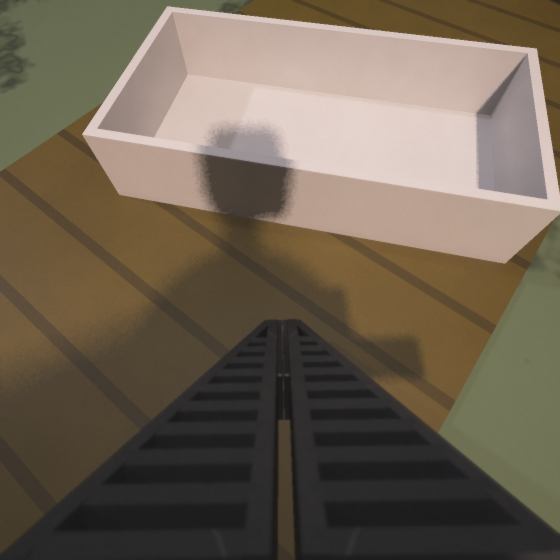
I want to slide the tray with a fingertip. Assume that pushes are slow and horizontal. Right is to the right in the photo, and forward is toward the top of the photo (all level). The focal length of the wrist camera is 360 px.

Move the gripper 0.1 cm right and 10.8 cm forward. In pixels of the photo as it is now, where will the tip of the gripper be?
(284, 121)

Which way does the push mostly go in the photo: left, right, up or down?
up

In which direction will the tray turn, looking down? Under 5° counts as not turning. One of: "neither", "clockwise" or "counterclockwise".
clockwise

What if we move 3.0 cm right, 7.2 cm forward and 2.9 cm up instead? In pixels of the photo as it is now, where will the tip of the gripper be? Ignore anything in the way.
(363, 121)

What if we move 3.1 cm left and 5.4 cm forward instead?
(206, 213)
